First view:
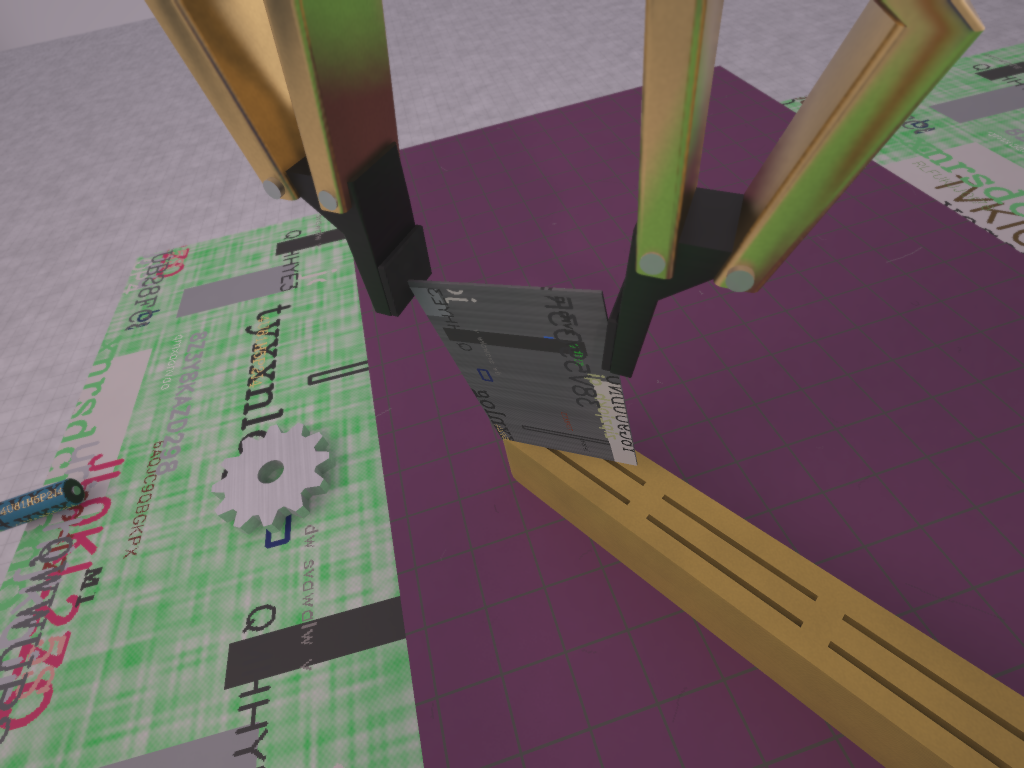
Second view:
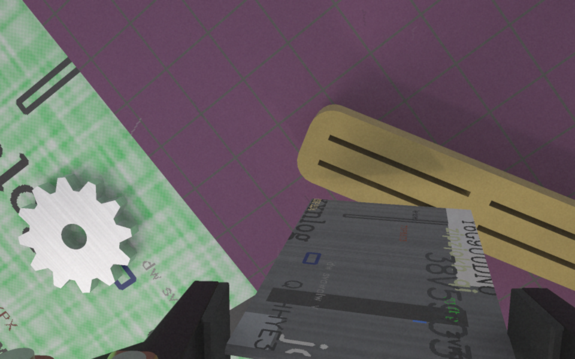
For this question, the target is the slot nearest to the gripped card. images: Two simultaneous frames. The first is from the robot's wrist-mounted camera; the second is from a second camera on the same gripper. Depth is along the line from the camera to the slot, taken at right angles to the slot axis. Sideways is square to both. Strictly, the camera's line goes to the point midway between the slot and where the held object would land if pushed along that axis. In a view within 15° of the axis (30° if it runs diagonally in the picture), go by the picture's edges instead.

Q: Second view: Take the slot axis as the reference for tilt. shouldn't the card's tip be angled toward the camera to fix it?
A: no
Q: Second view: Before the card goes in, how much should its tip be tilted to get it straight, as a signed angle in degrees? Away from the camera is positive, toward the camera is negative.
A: +3°
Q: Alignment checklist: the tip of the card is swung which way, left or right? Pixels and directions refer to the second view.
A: right
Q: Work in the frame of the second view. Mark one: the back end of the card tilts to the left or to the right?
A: left
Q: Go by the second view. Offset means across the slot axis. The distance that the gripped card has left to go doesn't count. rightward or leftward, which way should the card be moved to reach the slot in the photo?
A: rightward
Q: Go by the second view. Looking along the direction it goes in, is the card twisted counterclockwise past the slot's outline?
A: Yes.
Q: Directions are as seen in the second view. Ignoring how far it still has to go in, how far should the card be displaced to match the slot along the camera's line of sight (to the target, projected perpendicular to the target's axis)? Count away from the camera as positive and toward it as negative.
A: -1.9 mm
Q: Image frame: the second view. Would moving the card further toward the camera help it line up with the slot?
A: Yes
